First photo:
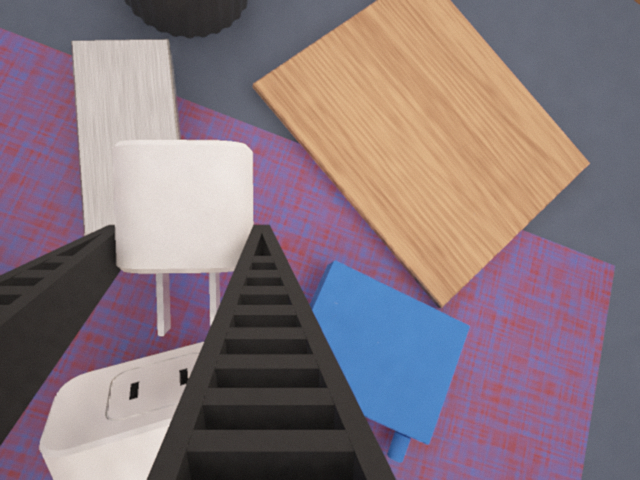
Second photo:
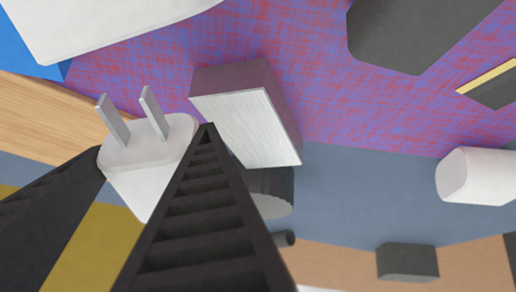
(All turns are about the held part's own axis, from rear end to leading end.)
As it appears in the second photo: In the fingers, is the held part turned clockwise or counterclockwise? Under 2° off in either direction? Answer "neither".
Clockwise
